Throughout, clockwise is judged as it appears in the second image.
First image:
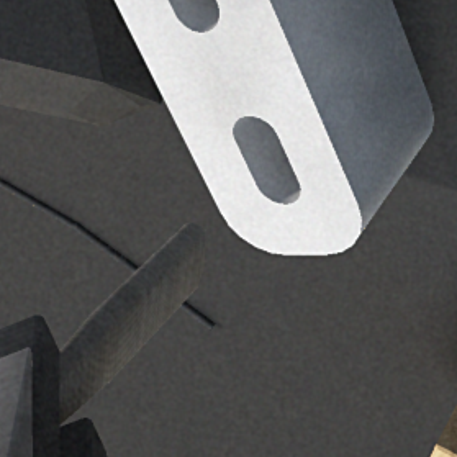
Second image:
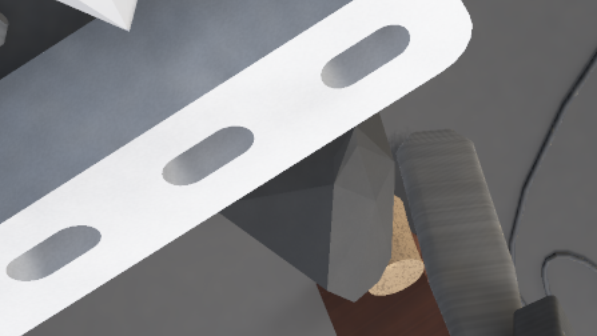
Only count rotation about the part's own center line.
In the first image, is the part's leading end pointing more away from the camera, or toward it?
away

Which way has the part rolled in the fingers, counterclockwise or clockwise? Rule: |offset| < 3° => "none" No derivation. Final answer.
clockwise

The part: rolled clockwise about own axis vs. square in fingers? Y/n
yes
